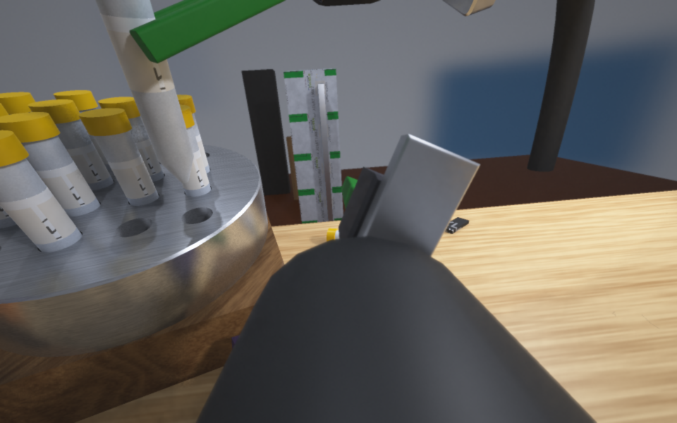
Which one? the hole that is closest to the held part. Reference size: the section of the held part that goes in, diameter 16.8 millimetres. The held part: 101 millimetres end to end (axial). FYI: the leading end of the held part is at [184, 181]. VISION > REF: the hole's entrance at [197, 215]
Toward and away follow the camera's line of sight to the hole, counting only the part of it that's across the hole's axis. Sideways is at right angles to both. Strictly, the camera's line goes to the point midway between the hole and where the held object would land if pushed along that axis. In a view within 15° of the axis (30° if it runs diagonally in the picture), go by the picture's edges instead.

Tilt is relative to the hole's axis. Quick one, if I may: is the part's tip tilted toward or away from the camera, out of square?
Away
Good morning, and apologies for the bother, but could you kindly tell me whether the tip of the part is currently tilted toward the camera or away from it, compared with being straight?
Away
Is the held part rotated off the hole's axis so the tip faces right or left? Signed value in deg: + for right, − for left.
-1
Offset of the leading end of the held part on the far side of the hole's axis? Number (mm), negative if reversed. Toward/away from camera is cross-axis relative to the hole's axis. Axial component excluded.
0.9
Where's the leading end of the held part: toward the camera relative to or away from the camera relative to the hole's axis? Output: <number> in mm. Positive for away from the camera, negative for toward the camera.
0.9
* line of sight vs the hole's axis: 58°
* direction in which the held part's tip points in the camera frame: [-0.11, 0.75, 0.66]
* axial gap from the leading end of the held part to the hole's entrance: 23.7 mm
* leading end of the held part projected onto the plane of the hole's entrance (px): [196, 214]
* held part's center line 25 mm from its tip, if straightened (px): [168, 137]
